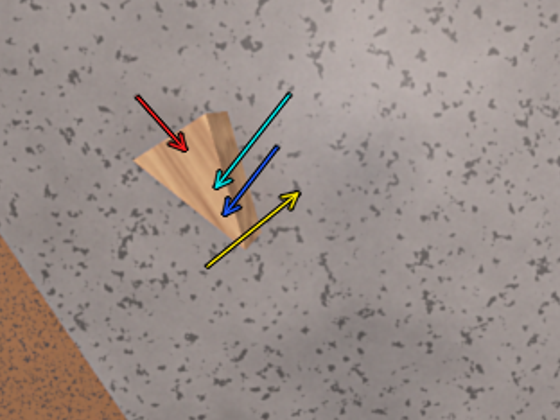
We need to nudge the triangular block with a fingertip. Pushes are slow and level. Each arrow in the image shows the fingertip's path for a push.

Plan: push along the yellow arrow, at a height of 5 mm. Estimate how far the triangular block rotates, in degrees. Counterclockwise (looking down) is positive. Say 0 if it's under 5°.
50
